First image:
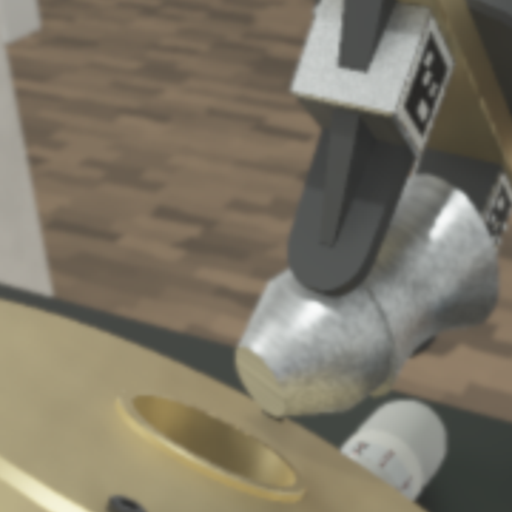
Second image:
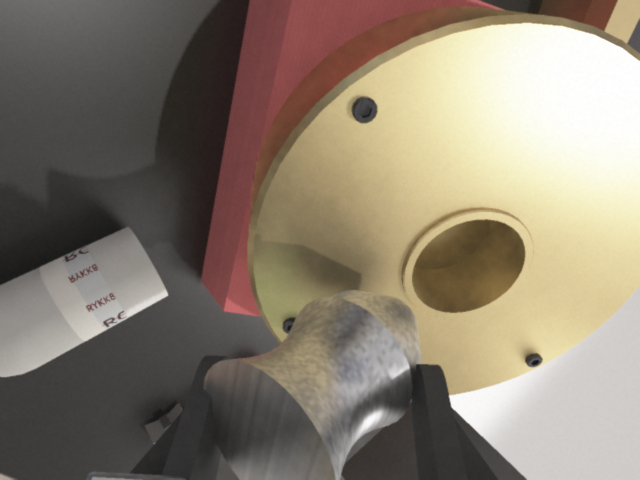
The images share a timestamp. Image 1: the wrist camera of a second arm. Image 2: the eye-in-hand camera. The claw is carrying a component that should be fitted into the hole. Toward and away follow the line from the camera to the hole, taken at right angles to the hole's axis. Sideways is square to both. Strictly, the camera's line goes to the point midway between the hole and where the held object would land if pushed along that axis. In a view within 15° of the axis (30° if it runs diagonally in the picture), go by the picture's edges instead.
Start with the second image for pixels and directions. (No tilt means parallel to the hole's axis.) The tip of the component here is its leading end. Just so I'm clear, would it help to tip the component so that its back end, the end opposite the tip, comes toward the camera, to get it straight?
No
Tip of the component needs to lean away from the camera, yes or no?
No
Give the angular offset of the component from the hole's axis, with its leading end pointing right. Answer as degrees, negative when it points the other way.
31
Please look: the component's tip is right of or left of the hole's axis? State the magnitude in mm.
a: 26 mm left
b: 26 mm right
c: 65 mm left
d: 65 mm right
a
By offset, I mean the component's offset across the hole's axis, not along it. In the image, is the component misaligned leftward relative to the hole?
Yes
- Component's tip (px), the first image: [259, 382]
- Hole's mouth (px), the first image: [215, 439]
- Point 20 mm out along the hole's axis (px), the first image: [263, 336]
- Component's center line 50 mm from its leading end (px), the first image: [438, 257]
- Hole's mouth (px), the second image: [468, 269]
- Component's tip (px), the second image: [391, 321]
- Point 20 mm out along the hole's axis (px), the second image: [501, 317]
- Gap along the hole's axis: 9 mm
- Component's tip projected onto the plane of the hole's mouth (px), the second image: [384, 301]
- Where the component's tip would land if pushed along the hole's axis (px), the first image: [241, 420]
